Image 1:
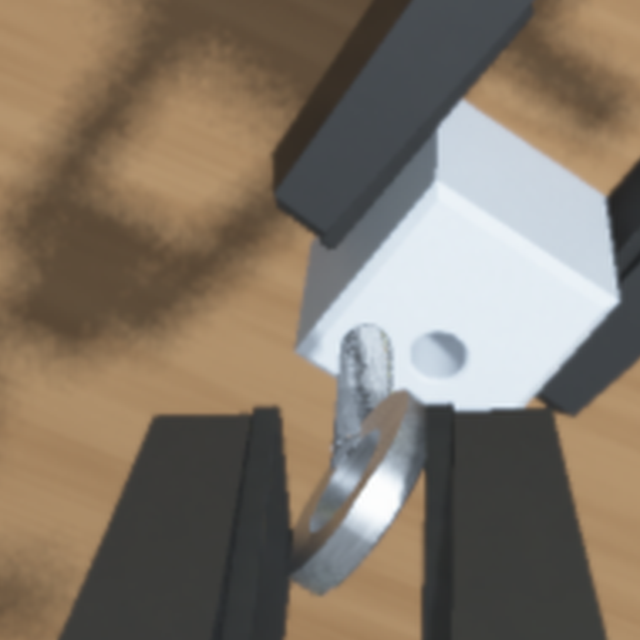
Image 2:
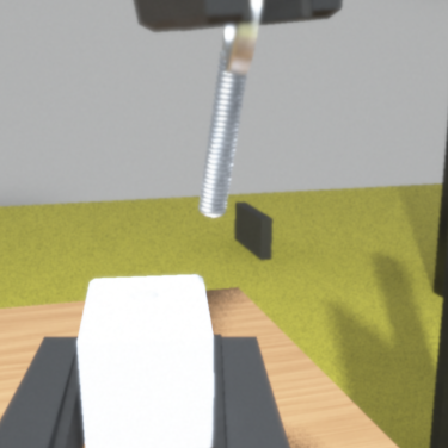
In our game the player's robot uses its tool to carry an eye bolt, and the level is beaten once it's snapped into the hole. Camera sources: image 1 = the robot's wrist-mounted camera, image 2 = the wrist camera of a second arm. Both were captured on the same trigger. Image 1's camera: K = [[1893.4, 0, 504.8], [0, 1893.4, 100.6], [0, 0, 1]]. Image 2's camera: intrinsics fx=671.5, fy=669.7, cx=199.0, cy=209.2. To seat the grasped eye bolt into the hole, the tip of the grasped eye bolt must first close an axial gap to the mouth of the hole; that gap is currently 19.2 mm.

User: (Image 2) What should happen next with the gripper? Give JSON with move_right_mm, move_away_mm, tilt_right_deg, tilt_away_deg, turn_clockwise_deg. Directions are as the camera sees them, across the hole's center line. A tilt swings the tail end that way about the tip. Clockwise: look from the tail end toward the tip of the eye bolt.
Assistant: {"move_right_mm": -13.1, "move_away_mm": 6.6, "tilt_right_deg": -7, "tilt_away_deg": 13, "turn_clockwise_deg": 0}
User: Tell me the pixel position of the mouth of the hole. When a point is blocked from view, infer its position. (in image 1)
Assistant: (438, 357)
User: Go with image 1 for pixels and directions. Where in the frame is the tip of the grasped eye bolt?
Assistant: (366, 348)
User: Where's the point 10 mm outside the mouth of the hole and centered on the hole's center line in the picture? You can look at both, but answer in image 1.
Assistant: (436, 412)
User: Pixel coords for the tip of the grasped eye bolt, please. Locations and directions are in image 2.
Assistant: (211, 210)
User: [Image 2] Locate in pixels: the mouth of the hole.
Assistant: (143, 293)
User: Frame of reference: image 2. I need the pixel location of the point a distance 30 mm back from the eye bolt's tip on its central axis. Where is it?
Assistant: (236, 47)
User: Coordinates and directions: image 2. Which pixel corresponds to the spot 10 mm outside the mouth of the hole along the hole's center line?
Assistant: (141, 246)
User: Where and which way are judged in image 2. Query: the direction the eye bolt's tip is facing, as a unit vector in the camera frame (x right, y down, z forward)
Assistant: [-0.12, 0.85, 0.51]
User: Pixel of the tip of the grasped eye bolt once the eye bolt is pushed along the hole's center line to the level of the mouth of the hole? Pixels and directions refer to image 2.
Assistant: (212, 307)
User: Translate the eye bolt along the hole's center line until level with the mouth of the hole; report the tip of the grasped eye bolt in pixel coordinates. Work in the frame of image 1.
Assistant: (376, 246)
